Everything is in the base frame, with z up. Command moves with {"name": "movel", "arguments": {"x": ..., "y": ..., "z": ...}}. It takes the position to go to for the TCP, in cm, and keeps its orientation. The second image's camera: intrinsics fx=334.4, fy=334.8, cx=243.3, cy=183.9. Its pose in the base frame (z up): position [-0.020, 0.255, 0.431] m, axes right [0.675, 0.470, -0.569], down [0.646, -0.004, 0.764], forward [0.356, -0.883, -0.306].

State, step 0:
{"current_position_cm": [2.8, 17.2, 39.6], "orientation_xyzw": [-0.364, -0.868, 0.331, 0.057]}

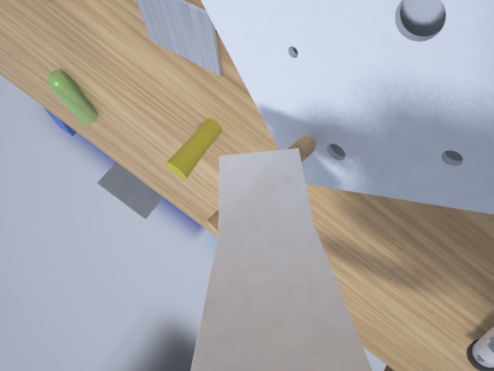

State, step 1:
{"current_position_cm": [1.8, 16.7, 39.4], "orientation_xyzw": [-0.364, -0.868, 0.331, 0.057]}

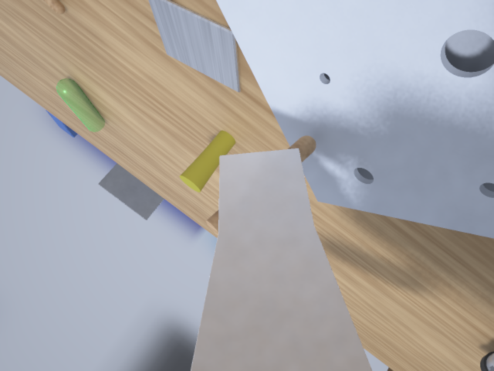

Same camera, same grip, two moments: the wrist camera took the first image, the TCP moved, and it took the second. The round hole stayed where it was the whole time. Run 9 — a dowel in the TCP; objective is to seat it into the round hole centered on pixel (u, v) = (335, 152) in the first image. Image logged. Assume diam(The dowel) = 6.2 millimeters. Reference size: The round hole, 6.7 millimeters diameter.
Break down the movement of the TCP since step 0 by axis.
[-1.0, -0.5, -0.2]
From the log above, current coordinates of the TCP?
[1.8, 16.7, 39.4]
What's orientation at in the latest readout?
[-0.364, -0.868, 0.331, 0.057]
